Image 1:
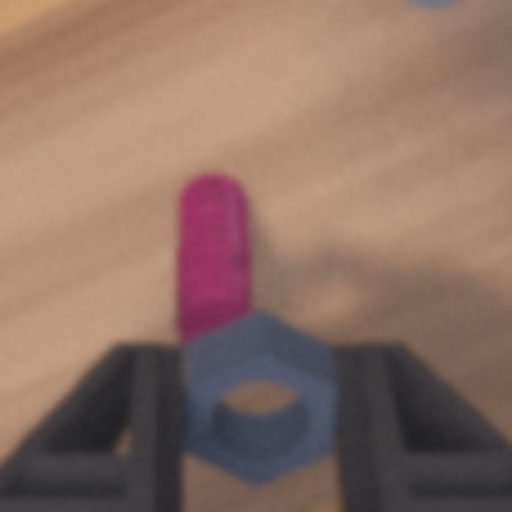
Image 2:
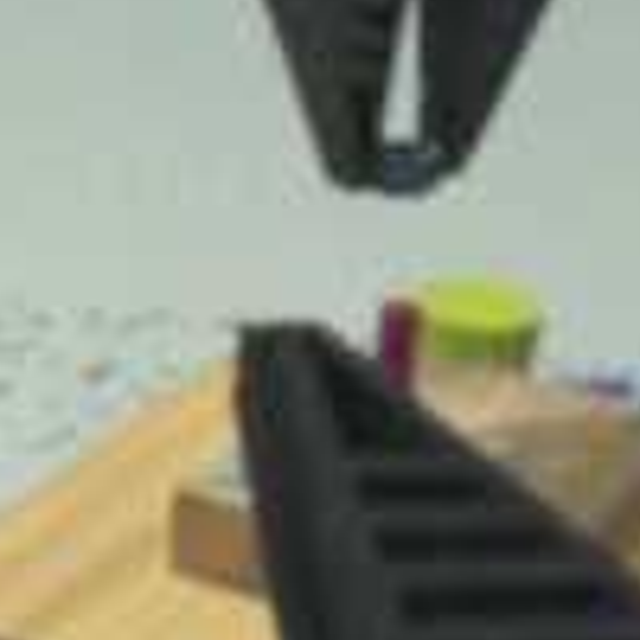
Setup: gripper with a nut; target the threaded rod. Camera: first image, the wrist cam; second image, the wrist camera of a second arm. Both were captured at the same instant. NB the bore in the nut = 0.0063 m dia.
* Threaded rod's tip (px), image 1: (214, 325)
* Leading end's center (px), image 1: (257, 374)
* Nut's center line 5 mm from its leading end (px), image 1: (259, 420)
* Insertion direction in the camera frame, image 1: [0.00, -0.51, 0.86]
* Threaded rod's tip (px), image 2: (400, 306)
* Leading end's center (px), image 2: (398, 186)
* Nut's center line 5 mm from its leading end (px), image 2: (401, 149)
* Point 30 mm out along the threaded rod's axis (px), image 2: (420, 83)
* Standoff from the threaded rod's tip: 0.0141 m
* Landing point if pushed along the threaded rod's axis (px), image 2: (389, 288)
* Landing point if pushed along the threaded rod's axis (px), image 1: (253, 259)
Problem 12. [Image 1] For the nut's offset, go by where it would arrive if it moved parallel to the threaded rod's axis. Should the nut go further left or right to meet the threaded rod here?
left
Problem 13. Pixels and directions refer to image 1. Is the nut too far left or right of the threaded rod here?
right
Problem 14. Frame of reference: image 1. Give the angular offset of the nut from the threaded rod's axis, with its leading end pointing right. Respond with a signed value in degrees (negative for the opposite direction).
0
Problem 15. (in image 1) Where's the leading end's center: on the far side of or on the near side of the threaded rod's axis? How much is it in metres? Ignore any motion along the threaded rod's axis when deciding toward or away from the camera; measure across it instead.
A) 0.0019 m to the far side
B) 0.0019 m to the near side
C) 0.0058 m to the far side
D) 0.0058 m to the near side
D
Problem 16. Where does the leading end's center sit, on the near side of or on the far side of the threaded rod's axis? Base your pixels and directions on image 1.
Near side
